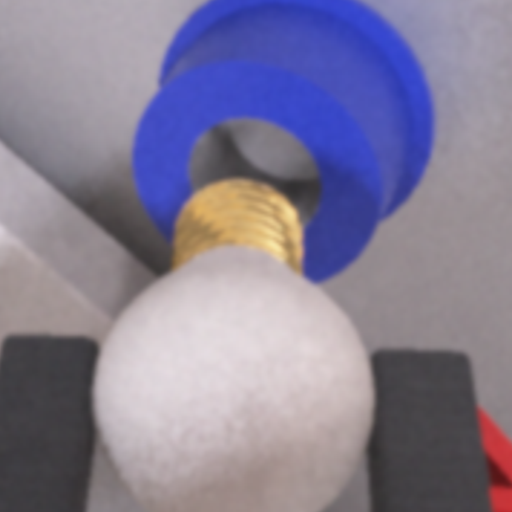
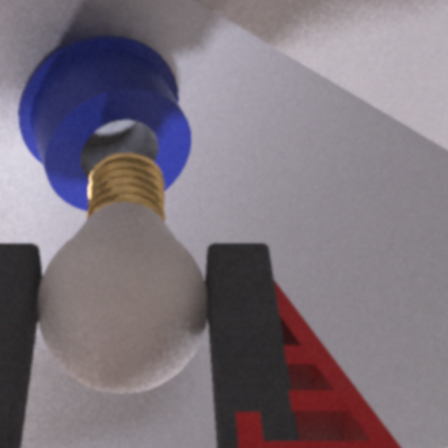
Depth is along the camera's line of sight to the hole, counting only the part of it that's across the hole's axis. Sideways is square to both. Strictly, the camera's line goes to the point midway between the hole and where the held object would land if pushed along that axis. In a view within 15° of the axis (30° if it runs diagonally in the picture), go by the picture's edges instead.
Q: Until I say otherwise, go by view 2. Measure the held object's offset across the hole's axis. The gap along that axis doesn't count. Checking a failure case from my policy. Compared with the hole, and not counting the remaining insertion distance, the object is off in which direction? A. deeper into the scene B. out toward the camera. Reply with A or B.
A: B
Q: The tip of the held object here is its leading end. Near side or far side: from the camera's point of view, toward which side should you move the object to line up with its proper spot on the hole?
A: Far side
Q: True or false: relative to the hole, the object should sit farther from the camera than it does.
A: True
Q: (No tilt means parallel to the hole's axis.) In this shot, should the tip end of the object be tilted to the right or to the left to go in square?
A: It should be tilted to the left.
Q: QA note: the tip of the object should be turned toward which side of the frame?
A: Left
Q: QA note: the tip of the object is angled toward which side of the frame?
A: Right
